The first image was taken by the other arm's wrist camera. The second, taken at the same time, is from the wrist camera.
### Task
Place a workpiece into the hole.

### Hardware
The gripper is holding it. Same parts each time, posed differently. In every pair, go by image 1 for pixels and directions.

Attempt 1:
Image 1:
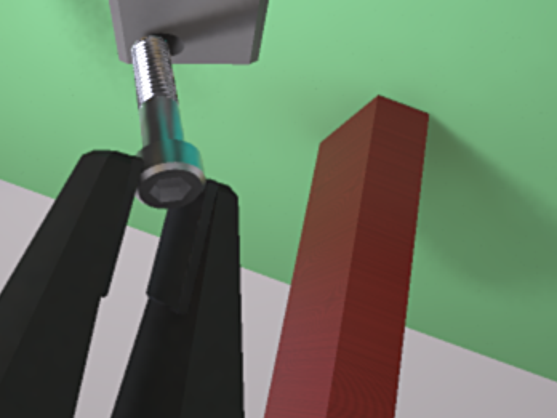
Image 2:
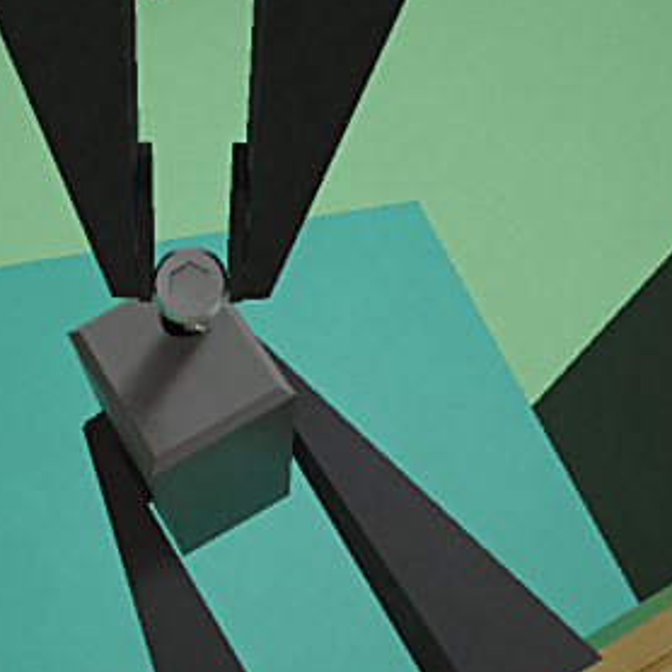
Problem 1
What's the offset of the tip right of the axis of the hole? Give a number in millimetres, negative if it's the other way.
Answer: -2

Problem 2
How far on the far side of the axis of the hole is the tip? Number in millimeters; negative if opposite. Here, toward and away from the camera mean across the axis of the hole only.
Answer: -1

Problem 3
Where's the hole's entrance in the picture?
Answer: [161, 45]

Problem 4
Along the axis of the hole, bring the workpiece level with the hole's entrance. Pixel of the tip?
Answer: [150, 40]

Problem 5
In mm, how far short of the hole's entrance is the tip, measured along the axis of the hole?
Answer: 1 mm

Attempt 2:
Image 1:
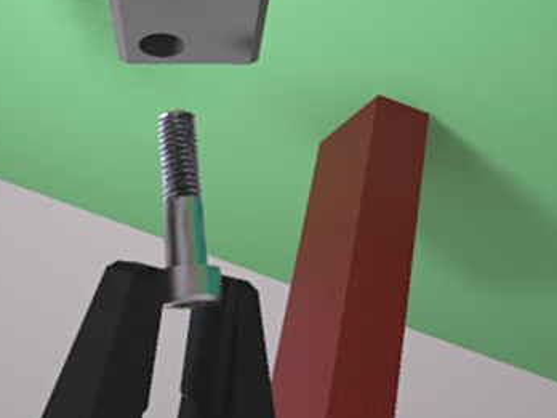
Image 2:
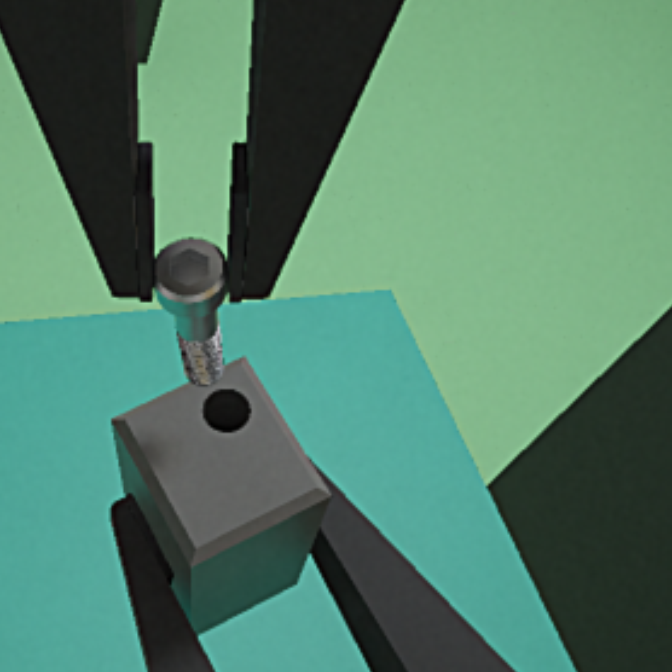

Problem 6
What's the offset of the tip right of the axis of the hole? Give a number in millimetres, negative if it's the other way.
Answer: +3

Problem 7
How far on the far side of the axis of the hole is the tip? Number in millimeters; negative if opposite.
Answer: +3

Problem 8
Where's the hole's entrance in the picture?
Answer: [161, 45]

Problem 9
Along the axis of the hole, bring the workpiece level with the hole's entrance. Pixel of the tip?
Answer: [177, 55]

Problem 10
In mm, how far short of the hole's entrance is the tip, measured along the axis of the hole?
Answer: 11 mm

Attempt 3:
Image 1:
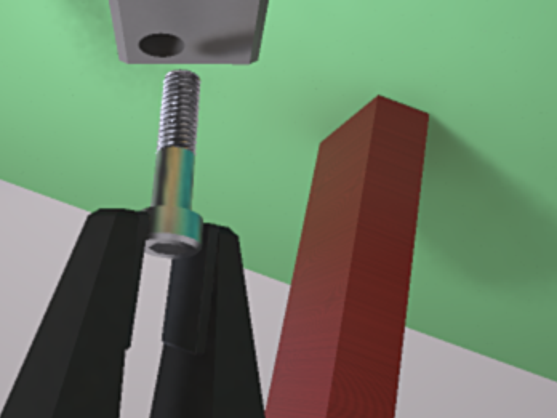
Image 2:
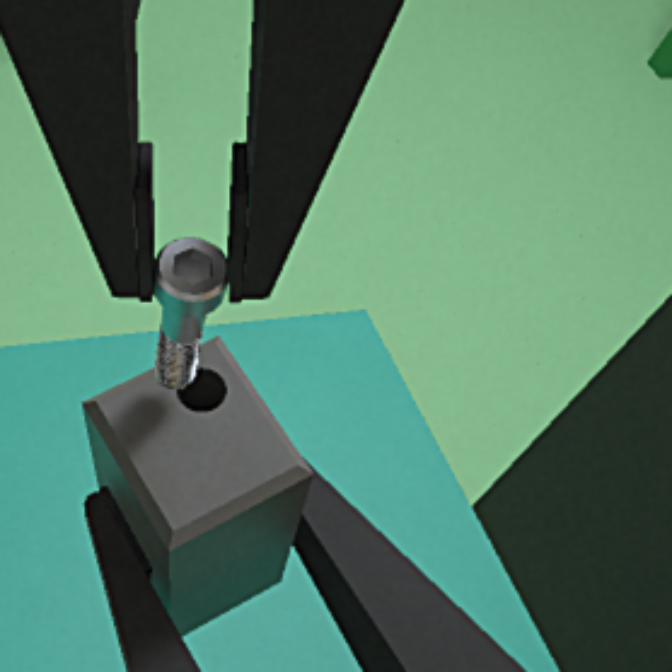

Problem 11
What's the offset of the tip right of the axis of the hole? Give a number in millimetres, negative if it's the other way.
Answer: +3

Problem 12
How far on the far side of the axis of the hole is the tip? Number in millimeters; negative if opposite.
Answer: +2

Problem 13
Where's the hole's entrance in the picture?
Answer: [161, 45]

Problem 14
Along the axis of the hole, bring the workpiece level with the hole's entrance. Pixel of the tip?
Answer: [182, 53]

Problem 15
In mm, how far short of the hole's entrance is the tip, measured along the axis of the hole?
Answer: 5 mm

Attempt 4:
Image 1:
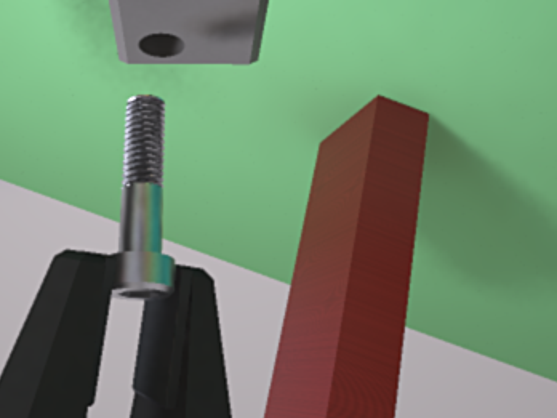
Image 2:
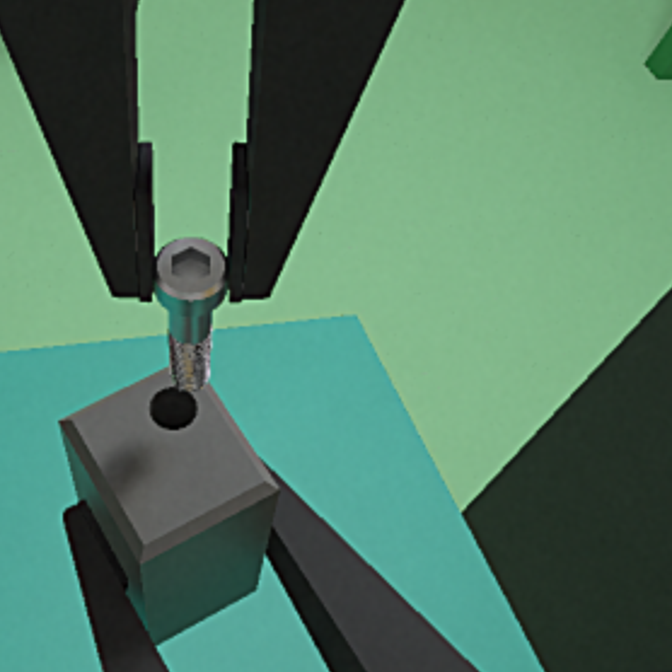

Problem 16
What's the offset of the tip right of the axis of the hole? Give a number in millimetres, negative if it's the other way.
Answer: -2

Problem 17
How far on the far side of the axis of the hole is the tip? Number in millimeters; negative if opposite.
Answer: -1

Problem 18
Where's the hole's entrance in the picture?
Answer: [161, 45]

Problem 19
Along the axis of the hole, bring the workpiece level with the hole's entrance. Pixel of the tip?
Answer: [148, 41]

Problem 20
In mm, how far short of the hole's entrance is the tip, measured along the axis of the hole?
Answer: 11 mm

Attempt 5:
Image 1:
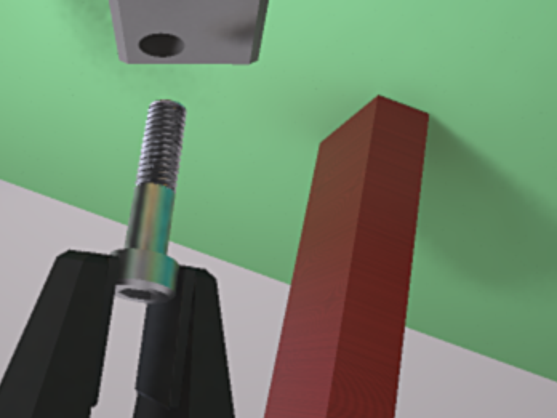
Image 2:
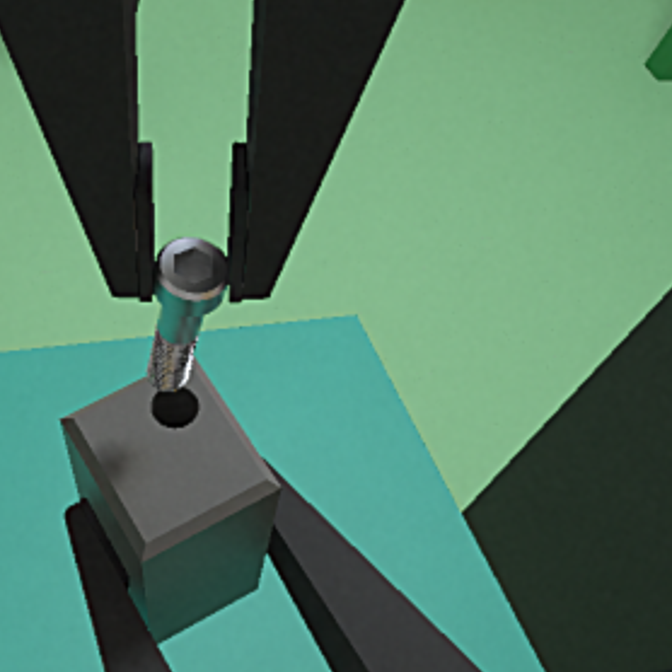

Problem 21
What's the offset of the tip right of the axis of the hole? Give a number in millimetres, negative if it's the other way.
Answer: +1

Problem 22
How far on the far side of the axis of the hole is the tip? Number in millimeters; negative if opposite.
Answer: 0

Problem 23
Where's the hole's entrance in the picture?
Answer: [161, 45]

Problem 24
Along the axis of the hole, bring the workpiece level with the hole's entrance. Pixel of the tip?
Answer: [169, 45]

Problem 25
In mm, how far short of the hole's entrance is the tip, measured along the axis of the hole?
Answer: 11 mm
